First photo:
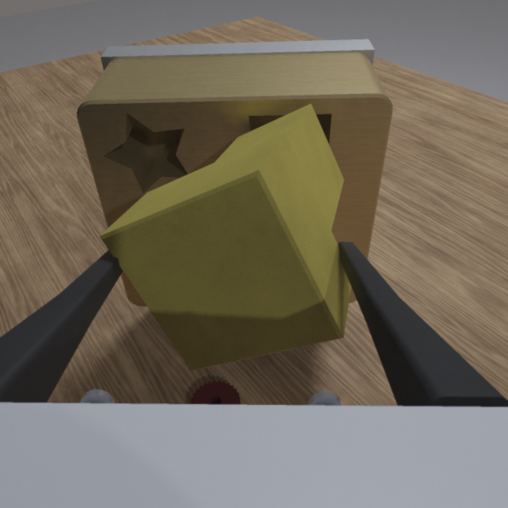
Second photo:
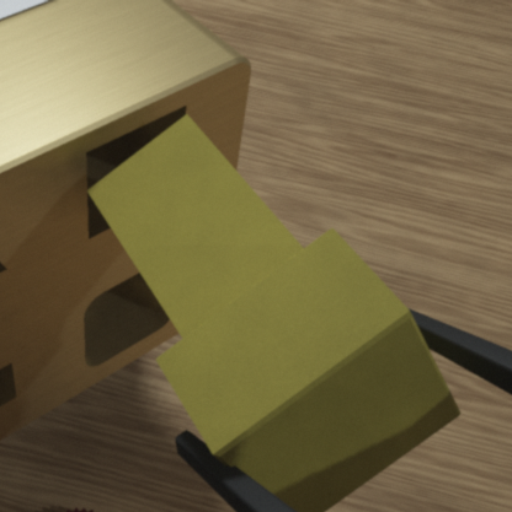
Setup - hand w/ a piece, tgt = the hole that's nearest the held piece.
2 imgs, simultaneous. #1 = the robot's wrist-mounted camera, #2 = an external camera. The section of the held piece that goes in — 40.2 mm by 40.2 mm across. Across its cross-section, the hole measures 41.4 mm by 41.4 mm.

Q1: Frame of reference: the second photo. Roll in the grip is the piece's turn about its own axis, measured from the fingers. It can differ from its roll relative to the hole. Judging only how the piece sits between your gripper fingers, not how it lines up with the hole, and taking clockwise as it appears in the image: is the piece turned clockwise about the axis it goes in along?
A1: No
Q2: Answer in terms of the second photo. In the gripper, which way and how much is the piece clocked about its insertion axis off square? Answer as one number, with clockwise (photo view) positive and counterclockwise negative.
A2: -28°
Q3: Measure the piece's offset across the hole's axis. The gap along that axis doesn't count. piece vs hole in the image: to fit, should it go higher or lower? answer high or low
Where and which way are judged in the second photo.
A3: low
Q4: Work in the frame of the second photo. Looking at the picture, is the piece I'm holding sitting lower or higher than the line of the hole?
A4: higher
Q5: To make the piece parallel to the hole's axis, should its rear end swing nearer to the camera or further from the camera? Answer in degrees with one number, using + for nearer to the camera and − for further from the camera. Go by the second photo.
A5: -15
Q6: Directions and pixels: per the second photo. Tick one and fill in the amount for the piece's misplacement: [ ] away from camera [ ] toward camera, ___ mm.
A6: Toward camera, 4.2 mm
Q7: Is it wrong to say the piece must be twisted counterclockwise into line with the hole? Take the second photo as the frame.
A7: Yes
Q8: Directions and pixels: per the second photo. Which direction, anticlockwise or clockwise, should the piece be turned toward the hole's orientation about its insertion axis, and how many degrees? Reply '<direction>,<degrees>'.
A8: clockwise,27
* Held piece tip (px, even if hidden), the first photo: (291, 157)
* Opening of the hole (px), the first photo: (289, 152)
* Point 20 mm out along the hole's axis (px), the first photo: (291, 171)
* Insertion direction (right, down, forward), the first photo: [0.01, -0.65, 0.76]
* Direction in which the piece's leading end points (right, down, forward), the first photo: [0.25, -0.51, 0.82]
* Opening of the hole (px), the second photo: (136, 173)
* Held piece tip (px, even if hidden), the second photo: (163, 187)
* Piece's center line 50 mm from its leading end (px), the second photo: (230, 277)
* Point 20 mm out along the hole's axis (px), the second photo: (171, 207)
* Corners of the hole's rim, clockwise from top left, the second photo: (86, 152), (186, 105), (179, 192), (88, 239)
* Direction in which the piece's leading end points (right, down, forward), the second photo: [-0.41, -0.63, 0.66]
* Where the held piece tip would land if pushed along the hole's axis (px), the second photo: (136, 163)
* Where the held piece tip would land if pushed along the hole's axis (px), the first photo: (289, 143)
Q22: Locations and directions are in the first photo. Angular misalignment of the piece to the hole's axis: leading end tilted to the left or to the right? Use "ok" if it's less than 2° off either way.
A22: Right
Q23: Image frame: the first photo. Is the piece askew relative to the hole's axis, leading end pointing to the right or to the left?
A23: Right
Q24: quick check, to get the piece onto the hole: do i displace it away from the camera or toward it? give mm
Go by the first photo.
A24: away from the camera, 5.1 mm
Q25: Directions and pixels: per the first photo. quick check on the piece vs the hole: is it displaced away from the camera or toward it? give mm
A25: toward the camera, 5.1 mm
